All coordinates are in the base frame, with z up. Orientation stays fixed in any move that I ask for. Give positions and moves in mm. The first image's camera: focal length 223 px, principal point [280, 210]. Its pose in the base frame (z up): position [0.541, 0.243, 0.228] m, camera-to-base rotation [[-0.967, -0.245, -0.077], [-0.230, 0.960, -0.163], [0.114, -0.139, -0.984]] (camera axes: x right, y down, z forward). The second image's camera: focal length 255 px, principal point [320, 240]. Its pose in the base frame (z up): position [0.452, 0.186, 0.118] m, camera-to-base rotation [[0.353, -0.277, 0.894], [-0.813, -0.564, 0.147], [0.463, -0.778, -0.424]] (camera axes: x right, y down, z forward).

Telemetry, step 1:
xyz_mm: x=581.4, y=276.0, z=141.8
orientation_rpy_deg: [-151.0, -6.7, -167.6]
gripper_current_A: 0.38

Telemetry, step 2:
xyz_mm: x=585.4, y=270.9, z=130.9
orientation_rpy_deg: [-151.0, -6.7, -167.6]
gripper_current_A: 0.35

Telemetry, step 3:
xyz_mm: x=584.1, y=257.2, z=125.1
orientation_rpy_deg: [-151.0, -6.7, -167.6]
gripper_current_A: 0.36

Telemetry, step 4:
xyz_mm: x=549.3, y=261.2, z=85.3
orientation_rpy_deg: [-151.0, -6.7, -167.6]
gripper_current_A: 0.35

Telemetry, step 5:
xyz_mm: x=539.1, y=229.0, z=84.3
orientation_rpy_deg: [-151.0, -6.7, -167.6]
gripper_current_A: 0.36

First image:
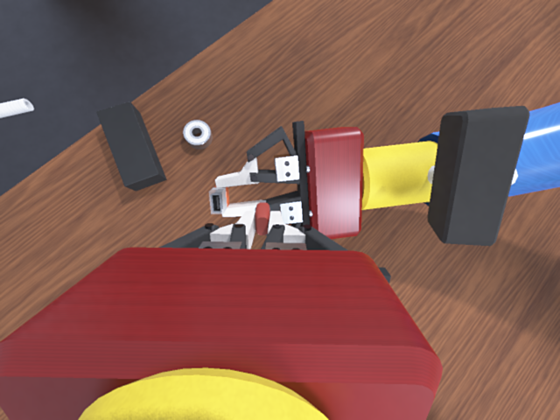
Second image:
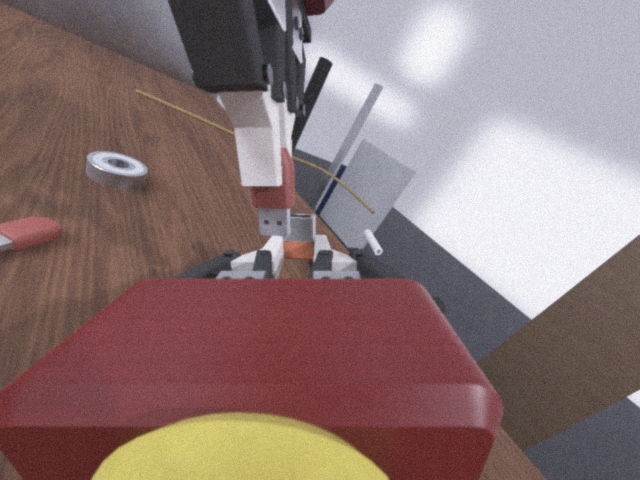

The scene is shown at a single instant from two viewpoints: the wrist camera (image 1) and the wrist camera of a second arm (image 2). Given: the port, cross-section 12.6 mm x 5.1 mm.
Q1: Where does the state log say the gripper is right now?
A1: x=539.1, y=229.0, z=84.3
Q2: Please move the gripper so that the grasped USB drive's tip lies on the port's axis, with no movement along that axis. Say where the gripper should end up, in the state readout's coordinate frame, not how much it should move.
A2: x=572.7, y=233.8, z=82.8
